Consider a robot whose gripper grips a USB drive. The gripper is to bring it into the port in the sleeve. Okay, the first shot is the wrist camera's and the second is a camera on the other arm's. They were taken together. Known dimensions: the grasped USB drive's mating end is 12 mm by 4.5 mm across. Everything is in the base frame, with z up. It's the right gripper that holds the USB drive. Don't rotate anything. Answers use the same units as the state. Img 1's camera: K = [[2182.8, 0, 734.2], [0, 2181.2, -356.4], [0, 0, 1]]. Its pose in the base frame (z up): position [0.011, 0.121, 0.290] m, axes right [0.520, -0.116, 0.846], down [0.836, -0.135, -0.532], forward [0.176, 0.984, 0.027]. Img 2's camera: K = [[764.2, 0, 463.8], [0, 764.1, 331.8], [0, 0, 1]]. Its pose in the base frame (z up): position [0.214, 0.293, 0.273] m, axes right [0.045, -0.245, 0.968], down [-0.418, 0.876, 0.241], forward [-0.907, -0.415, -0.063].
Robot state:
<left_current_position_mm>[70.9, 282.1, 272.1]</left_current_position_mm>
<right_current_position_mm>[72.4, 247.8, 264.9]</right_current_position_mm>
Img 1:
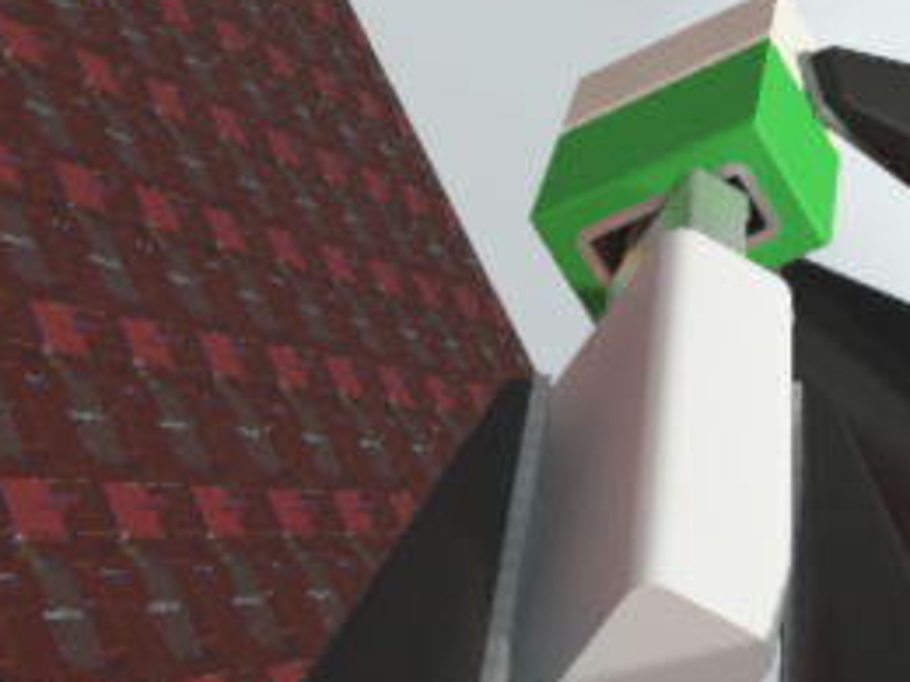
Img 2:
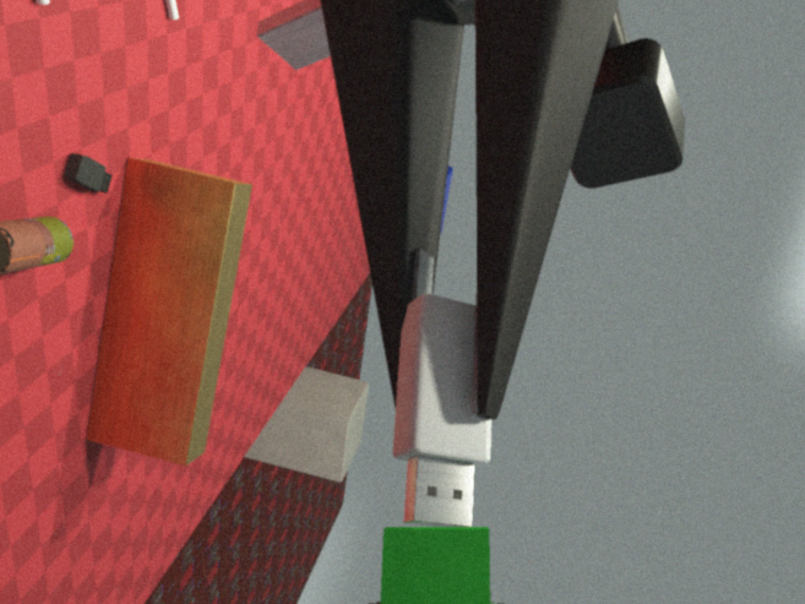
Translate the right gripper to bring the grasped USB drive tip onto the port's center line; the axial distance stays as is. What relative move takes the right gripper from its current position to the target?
[0.1, 0.0, 0.0]
